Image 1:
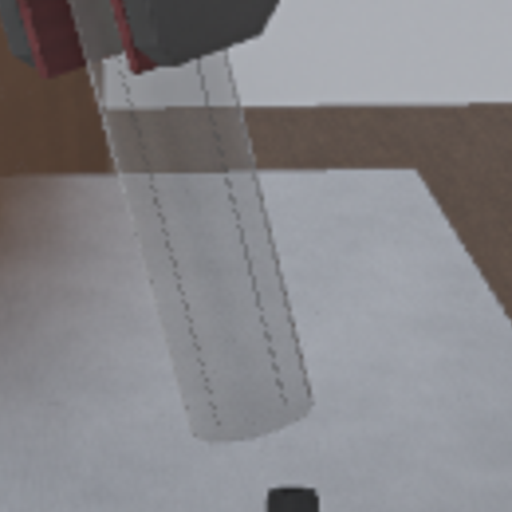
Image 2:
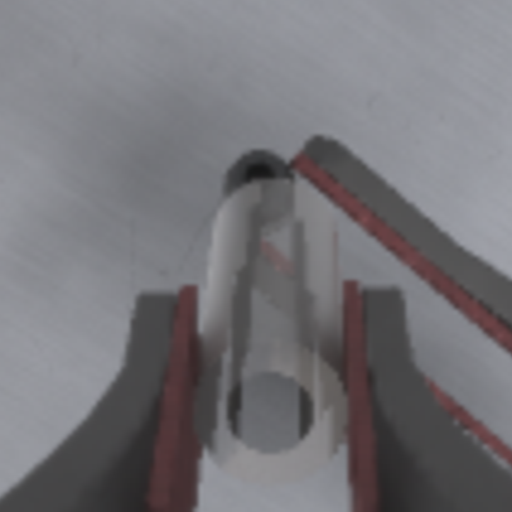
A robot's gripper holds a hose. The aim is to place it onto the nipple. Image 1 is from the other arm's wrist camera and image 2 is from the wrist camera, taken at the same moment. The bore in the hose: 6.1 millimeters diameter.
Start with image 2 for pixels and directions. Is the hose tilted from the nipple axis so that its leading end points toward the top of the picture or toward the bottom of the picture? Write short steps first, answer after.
Leading end at (275, 237)
30 mm back along its center line: (272, 349)
If it were straight, that would be at (276, 229)
The difference has a component of 120.0 px toward the bottom of the picture
At about 13.38 px/mm, that's 120.0 / 13.38 = 9.0 mm
Its tail end leans asin(9.0 / 30) = 17° that way, so its leading end points toward the top of the picture
So: up

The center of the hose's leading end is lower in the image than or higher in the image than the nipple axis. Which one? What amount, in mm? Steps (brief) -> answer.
Leading end at (275, 237), nipple at (259, 177)
Gap along the axis ≈ 7.0 mm
Pushed straight on, it lands at (275, 239)
Its miss has a component of 61.8 px toward the bottom of the picture
Scale that way ≈ 11.09 px/mm
Offset = 61.8 / 11.09 = 5.6 mm
So: lower, 5.6 mm

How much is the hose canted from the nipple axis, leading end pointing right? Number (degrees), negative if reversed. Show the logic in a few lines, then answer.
Leading end at (275, 237)
30 mm back along its center line: (272, 349)
If it were straight, that would be at (276, 229)
The difference has a component of 4.1 px left
At about 13.38 px/mm, that's 4.1 / 13.38 = 0.3 mm
Its tail end leans asin(0.3 / 30) = 1° that way, so its leading end points right
So: +1
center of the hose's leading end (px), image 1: (252, 418)
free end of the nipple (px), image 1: (292, 491)
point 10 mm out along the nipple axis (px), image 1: (292, 378)
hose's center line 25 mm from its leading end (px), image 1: (175, 125)
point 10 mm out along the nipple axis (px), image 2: (258, 171)
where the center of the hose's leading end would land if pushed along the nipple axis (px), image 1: (253, 500)

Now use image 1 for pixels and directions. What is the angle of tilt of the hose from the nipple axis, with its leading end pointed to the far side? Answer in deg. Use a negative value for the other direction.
+11

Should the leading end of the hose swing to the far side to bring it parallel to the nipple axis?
no

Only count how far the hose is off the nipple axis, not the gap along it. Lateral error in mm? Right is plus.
-3.5 mm
